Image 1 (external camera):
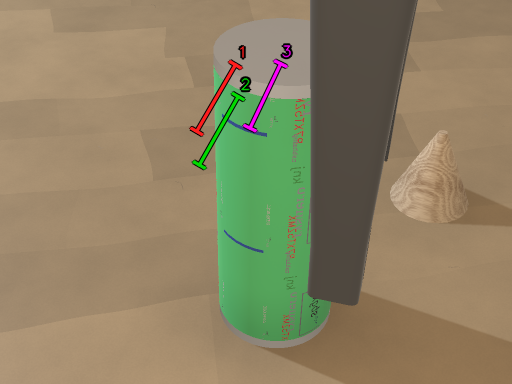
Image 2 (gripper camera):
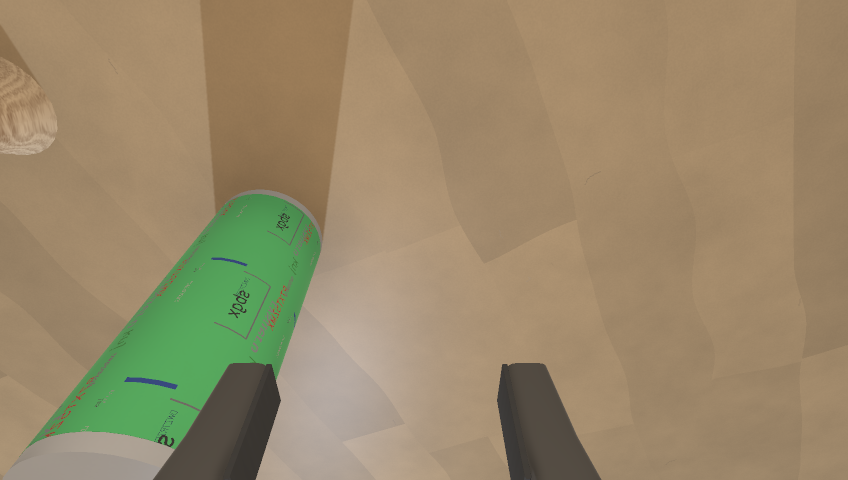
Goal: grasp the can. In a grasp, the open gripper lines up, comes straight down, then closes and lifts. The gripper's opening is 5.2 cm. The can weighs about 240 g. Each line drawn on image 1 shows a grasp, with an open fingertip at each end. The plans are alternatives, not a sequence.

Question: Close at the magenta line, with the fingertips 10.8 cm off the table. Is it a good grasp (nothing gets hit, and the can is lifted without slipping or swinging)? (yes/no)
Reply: no

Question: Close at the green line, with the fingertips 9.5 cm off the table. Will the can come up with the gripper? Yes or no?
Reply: No
